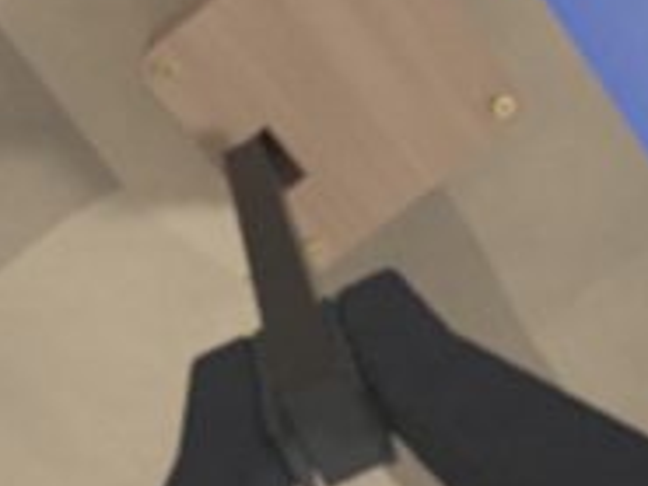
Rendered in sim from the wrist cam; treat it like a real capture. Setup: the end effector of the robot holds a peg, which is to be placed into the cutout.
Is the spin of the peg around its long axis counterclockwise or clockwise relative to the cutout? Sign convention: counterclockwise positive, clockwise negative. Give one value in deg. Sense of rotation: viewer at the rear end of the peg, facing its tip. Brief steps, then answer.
Across its tip, its midline runs from [235, 179] to [270, 162]
Matched to the cutout, that would run from [237, 182] to [268, 159]
So it's rolled about 13° clockwise
=> -13

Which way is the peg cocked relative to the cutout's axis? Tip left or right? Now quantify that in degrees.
0°

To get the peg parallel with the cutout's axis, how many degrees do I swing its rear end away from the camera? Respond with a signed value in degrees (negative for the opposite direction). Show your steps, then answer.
If it were straight, the peg would be seen about 17° from end-on
It's seen about 23° from end-on
Its rear end leans 23 - 17 = 6° away from the camera, so its tip points towards the camera
=> -6

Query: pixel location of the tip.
[252, 171]

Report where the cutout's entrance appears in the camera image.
[271, 163]

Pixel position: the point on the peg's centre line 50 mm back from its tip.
[290, 292]

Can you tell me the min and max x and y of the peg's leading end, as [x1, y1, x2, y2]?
[221, 134, 284, 206]

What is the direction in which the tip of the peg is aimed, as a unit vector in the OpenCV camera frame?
[-0.10, -0.29, 0.95]

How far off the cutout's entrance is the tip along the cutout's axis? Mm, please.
Unclear from this far: roughly 0 to 13 mm. A closer look would settle it.

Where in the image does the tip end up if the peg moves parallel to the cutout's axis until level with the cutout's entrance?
[251, 165]

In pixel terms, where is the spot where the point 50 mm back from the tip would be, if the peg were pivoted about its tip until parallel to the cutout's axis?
[279, 266]
